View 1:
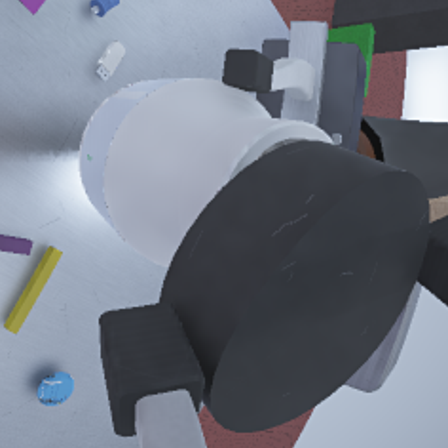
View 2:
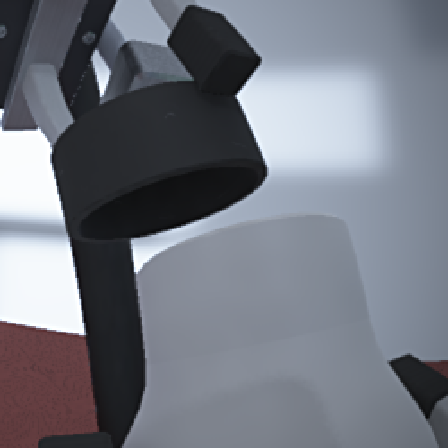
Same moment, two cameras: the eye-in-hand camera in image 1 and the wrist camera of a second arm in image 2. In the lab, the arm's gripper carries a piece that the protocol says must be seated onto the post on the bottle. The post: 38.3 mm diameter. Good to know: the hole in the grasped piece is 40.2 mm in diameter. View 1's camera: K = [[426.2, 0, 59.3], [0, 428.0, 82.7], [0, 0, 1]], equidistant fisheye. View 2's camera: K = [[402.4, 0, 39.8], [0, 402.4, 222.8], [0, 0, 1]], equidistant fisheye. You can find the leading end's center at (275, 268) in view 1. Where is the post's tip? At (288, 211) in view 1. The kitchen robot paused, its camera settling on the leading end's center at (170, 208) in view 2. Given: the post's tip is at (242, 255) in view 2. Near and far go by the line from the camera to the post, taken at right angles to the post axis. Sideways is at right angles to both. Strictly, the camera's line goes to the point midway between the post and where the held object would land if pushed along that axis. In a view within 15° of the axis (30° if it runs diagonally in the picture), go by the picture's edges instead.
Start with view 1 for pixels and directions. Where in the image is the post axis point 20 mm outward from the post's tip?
(356, 238)

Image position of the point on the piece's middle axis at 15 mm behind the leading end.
(336, 314)

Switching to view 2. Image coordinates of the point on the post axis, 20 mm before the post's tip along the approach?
(217, 155)

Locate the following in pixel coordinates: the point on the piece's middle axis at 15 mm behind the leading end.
(149, 146)

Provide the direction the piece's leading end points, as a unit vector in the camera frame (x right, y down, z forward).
[0.20, 0.94, -0.29]

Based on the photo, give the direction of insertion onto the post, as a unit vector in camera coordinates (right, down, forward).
[0.06, 0.92, -0.38]

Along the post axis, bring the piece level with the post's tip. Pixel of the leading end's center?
(182, 280)

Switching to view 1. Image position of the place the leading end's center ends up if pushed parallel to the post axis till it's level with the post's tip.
(229, 240)

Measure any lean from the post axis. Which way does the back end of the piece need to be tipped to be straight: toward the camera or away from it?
The back end needs to be tipped toward the camera.

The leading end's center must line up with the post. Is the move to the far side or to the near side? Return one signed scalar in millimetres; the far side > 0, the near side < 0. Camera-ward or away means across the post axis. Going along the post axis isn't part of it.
11.3

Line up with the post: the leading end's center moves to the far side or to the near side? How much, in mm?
Far side, 11.3 mm

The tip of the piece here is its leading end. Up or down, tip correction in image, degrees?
Down 6°

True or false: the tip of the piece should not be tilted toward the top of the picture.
True

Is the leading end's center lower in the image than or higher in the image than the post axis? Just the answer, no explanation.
Lower

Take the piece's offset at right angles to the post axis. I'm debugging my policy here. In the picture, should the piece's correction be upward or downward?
Upward

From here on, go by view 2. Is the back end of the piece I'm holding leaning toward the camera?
Yes.

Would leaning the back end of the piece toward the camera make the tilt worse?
Yes
